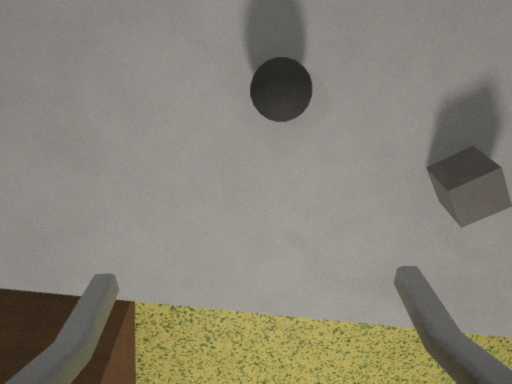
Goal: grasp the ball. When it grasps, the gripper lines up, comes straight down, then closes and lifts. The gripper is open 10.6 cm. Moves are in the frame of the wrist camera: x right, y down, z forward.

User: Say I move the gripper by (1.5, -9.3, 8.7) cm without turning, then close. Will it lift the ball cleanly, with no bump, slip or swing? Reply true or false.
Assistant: true

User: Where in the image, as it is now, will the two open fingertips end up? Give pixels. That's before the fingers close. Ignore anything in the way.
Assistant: (195, 98) and (366, 94)
